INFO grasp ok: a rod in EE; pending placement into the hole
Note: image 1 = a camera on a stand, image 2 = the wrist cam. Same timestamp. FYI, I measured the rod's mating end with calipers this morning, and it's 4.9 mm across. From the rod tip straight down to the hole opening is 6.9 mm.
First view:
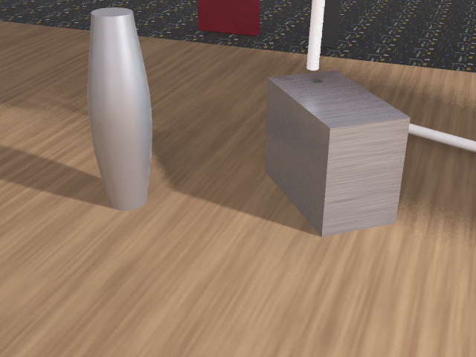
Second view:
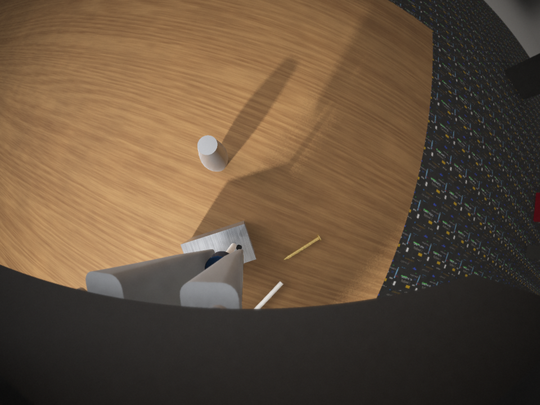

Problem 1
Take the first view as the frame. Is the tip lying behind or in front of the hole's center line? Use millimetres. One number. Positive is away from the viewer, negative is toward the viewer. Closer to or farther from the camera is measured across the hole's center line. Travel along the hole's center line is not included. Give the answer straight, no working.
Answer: -5
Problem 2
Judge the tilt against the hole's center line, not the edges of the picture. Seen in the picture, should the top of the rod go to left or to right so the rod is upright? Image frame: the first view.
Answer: left
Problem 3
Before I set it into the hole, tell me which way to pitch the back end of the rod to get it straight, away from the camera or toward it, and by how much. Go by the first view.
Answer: Away from the camera by 4°
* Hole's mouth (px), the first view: (316, 81)
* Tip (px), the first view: (312, 68)
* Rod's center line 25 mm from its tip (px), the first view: (318, 7)
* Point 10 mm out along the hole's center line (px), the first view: (317, 57)
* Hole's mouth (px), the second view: (238, 247)
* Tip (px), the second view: (233, 246)
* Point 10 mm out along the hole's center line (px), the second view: (238, 249)
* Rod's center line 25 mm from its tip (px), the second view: (229, 252)
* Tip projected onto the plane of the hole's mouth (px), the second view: (233, 244)
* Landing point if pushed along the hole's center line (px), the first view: (311, 84)
